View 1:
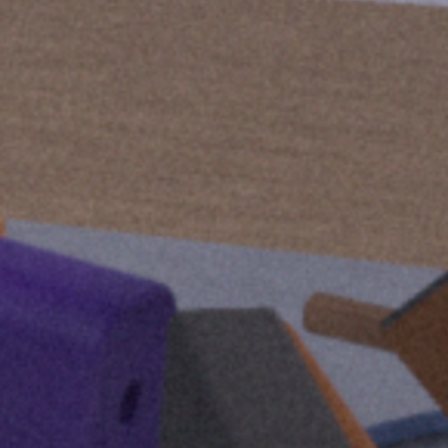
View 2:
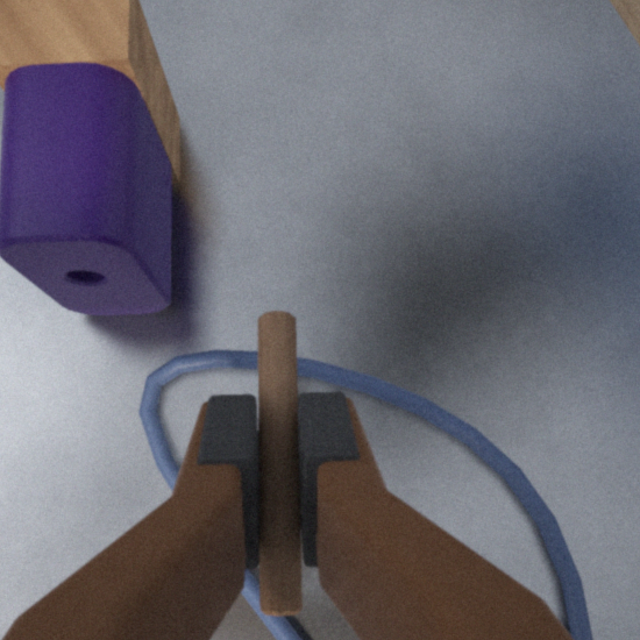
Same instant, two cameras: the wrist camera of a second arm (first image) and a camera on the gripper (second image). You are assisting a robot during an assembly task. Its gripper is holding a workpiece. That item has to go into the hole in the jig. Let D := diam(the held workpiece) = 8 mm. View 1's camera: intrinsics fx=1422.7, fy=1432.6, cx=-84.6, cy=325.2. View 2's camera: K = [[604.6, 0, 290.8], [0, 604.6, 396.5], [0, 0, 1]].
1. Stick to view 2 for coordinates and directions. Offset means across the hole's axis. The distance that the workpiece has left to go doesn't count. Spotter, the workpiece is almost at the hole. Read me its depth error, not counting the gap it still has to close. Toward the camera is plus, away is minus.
+16.7 mm
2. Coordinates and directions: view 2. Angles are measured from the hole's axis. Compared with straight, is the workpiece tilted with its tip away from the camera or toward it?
It's tilted with its tip away from the camera.
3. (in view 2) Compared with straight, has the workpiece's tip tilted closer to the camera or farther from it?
Farther from the camera.
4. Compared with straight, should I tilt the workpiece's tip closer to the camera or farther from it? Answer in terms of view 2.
Closer to the camera.
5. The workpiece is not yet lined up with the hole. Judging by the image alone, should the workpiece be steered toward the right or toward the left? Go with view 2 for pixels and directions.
Toward the left
